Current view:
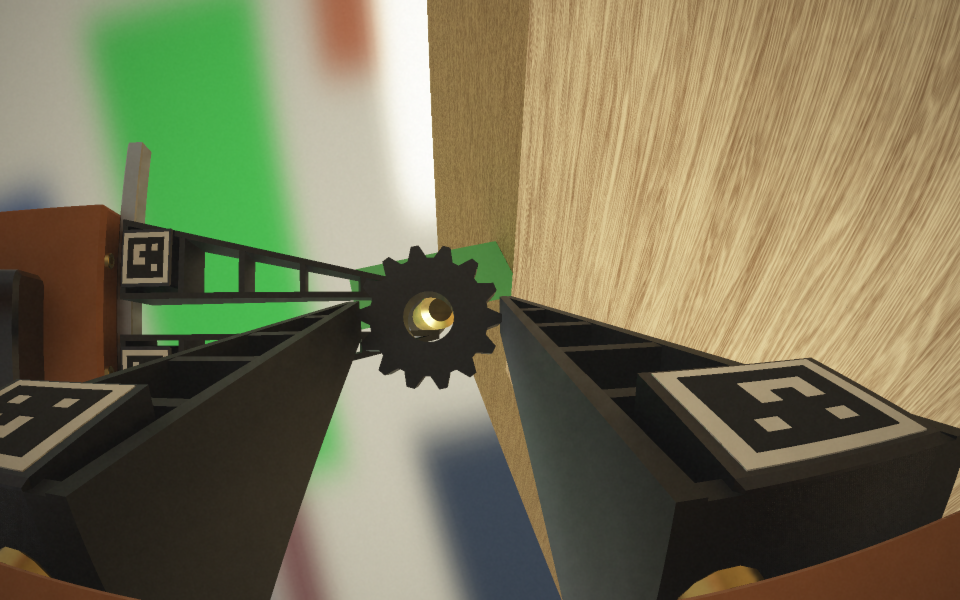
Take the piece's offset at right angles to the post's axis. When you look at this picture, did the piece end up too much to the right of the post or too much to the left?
left

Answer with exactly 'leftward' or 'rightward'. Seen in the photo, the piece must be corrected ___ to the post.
rightward

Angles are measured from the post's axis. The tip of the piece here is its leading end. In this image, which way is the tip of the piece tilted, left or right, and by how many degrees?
Right, 7.5 degrees

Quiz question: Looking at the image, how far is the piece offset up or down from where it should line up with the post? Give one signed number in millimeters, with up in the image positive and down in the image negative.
-3.5 mm

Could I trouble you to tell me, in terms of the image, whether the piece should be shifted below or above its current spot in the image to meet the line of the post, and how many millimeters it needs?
Above, 3.5 mm

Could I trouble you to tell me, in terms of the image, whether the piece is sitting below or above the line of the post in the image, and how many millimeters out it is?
Below, 3.5 mm

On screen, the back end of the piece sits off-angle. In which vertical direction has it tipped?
Up

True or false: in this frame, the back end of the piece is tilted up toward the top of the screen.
True
